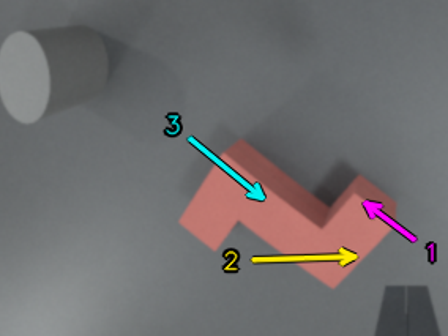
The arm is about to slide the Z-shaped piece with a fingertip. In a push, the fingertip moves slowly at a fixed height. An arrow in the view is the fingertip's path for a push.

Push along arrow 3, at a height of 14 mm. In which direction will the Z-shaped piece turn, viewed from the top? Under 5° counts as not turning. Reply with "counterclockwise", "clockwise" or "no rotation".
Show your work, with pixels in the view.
The push goes from [190, 138] to [262, 197].
In the view, it goes mostly right.
The center of mass is at [285, 214].
The push's line passes through the center of mass.
Pushing right, through the center of mass, slides it with almost no turn.
Answer: no rotation
